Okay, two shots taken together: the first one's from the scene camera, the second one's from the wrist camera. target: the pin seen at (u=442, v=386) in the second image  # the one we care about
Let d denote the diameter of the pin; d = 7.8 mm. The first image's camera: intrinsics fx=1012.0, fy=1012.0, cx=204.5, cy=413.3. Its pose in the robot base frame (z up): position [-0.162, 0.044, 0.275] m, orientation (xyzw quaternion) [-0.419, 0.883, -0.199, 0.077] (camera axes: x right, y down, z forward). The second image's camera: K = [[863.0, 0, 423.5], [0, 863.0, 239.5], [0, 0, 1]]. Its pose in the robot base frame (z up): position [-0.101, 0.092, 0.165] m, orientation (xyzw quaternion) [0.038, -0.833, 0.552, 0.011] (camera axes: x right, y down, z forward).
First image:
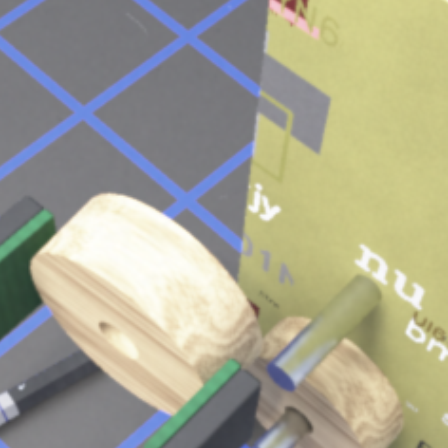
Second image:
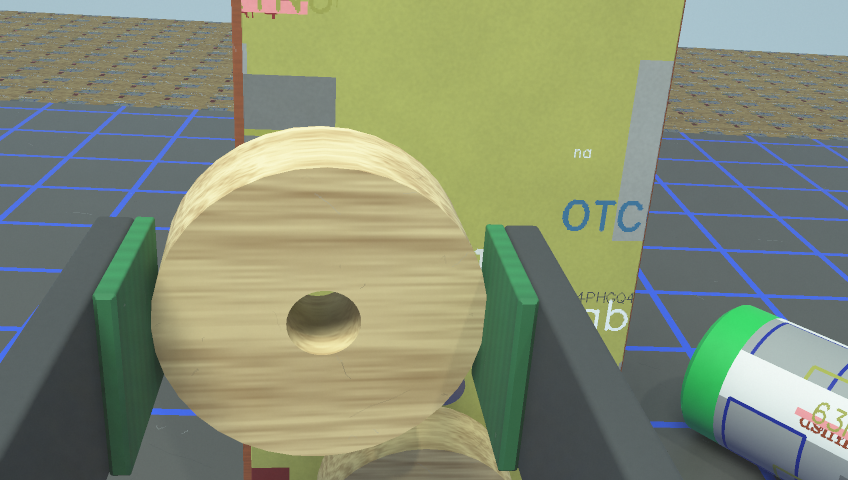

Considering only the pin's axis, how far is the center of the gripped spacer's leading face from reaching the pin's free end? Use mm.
10.5 mm
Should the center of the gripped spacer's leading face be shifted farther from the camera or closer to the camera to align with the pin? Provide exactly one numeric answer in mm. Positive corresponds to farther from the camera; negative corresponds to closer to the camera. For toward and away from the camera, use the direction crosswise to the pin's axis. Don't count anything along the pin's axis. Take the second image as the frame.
29.8
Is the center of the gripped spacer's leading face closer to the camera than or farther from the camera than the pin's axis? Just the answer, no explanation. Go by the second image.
closer
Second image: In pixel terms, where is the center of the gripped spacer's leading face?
[318, 266]
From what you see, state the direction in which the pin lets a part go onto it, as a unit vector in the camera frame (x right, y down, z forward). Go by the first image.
[0.67, -0.67, 0.33]
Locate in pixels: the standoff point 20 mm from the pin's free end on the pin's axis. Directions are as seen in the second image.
[458, 460]
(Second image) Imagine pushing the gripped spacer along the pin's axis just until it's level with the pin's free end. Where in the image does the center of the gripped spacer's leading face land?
[319, 238]
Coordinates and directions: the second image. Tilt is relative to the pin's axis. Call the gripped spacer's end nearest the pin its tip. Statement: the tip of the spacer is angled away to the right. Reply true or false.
false
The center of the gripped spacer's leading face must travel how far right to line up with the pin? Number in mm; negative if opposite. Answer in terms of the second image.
17.0
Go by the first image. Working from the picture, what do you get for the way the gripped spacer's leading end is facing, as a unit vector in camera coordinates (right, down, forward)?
[0.62, -0.72, 0.31]
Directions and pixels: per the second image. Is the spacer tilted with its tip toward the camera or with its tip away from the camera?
It's tilted 3° with its tip toward the camera.
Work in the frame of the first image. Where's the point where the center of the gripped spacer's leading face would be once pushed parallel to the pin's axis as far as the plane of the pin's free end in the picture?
[210, 247]
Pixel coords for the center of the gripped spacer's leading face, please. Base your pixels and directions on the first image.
[172, 282]
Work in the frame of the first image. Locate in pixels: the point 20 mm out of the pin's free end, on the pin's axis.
[217, 442]
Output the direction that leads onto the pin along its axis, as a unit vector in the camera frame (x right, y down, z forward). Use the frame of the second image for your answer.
[-0.10, -0.39, 0.91]
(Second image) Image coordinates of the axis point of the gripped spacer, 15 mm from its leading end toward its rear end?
[323, 320]
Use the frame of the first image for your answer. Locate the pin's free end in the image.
[280, 377]
